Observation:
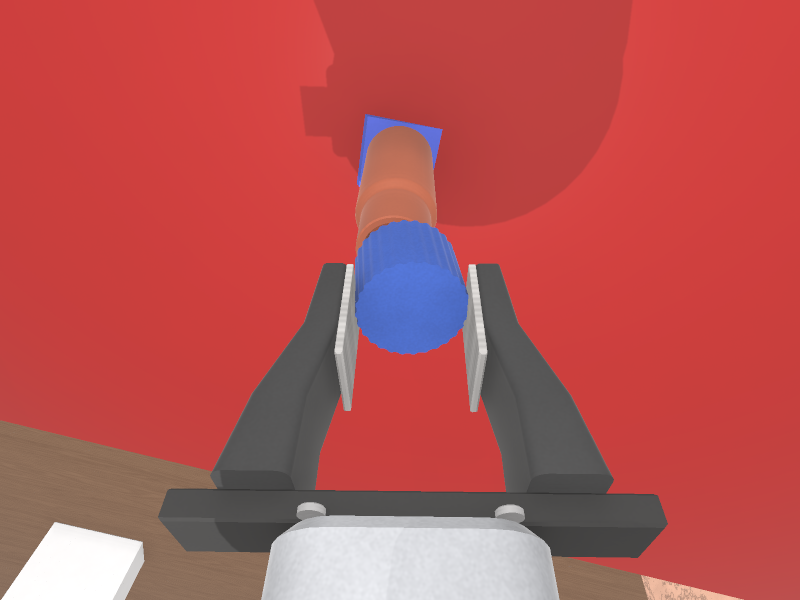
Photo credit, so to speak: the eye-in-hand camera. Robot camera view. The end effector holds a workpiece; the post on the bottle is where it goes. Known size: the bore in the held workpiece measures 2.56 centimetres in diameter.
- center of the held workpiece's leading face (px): (405, 265)
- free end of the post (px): (394, 251)
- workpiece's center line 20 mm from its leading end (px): (411, 304)
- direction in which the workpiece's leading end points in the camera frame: [-0.08, -0.58, 0.81]
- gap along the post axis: 0.0075 m
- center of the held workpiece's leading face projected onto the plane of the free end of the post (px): (405, 252)
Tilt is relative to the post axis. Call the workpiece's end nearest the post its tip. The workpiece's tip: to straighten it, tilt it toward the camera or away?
Toward, by 2°.
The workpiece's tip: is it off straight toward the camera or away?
Away, by 2°.
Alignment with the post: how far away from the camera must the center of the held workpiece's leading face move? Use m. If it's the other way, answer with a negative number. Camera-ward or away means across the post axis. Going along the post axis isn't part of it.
-0.0004
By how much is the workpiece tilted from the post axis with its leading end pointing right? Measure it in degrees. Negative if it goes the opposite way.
-5
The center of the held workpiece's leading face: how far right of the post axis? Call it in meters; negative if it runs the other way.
0.0036
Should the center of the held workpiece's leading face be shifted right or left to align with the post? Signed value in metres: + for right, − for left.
-0.0036
